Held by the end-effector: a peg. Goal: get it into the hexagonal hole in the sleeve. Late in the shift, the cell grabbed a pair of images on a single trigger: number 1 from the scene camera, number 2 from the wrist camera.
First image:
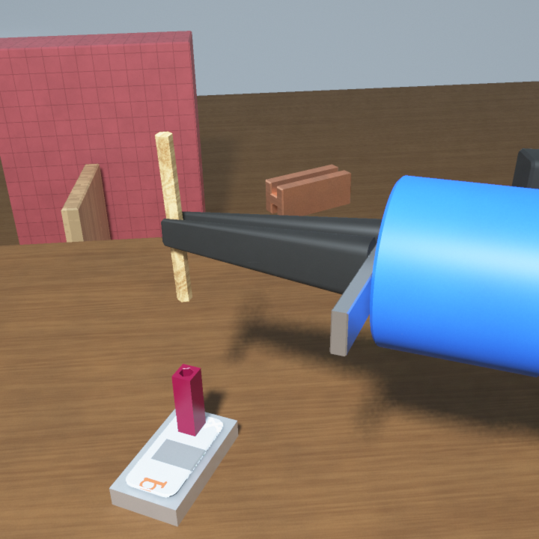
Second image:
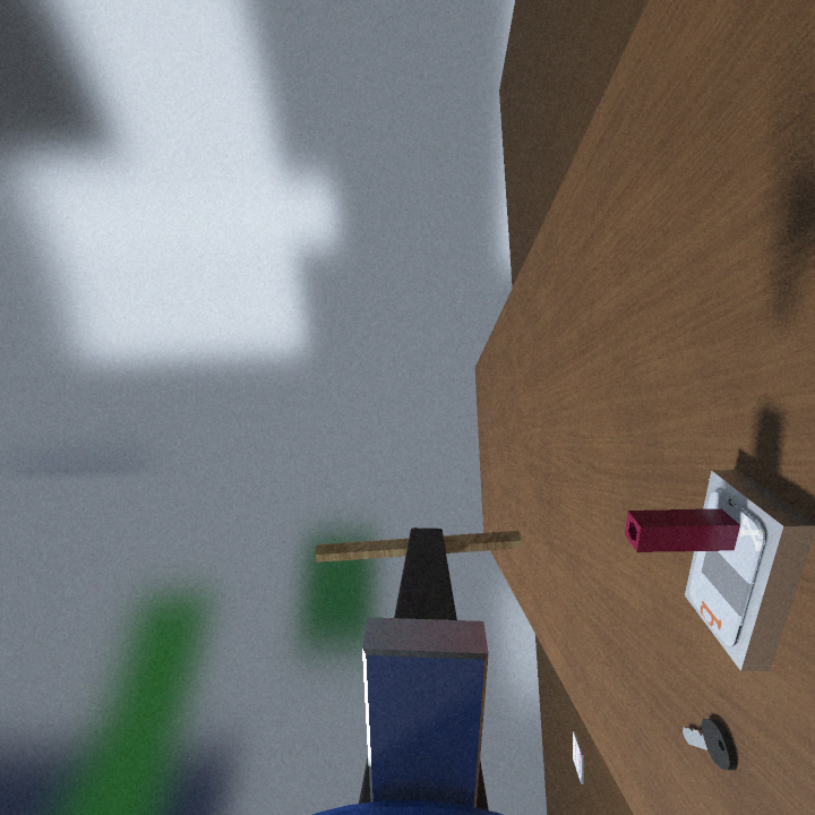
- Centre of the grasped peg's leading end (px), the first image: (184, 298)
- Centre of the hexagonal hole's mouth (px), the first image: (186, 372)
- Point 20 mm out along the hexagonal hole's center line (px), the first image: (183, 340)
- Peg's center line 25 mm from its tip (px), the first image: (179, 254)
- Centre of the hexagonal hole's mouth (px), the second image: (632, 531)
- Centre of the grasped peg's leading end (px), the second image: (520, 539)
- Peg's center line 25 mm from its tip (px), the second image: (459, 543)
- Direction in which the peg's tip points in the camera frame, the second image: [0.99, -0.09, -0.07]
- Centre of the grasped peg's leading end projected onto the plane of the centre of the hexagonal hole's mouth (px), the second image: (636, 537)
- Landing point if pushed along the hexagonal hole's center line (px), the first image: (192, 373)
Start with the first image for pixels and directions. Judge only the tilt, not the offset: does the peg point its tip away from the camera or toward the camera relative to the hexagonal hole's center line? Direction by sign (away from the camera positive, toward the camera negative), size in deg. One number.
3
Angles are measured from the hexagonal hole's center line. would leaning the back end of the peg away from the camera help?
yes
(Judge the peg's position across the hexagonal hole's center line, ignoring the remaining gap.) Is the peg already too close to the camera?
Yes
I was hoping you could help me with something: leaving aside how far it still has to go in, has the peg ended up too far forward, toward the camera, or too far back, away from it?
forward
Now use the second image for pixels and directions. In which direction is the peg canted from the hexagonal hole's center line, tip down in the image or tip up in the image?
Up
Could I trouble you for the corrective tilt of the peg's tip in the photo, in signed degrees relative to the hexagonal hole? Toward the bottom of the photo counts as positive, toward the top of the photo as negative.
+3°
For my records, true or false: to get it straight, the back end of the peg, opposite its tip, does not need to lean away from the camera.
True
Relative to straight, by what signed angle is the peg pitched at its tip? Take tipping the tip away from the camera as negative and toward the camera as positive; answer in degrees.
+2°
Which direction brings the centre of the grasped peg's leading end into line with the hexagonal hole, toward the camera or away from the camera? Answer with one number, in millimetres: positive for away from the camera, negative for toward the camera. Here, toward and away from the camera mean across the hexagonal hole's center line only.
3
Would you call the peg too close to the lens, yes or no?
Yes
